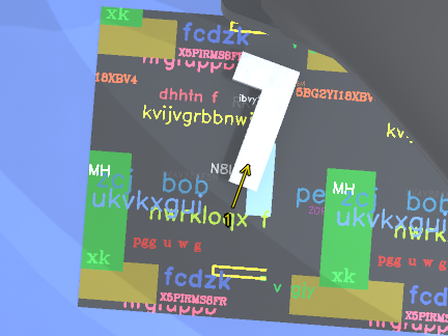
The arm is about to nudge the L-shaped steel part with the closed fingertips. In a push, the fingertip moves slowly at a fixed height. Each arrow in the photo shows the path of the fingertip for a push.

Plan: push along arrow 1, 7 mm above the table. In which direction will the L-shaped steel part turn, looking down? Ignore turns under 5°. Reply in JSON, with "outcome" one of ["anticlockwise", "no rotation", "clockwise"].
{"outcome": "no rotation"}
